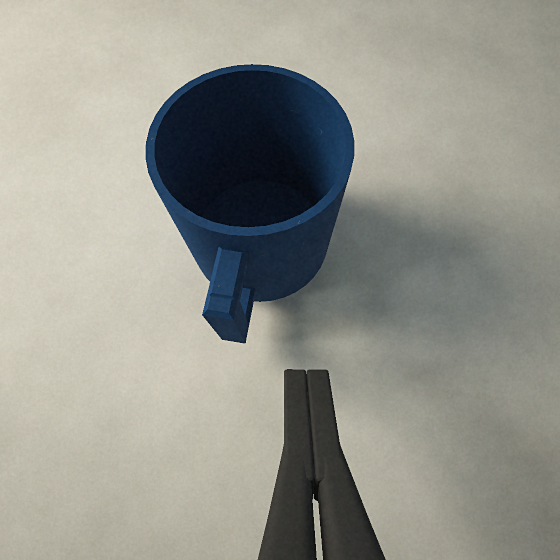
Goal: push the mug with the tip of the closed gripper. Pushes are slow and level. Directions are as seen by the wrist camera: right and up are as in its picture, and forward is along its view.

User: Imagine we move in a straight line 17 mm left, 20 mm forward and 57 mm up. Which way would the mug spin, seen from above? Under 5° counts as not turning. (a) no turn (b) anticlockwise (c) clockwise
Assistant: a

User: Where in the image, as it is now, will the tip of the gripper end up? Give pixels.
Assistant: (263, 235)

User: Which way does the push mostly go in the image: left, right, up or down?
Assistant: up

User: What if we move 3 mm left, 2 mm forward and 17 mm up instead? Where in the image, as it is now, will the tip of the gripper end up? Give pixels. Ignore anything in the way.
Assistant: (297, 334)

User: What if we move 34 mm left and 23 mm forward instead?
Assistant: (226, 365)

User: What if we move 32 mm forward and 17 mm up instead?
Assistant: (301, 324)

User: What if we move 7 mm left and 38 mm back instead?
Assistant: (291, 415)

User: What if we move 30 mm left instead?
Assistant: (226, 379)

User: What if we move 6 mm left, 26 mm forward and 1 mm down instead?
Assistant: (289, 365)

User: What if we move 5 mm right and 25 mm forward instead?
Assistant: (312, 364)
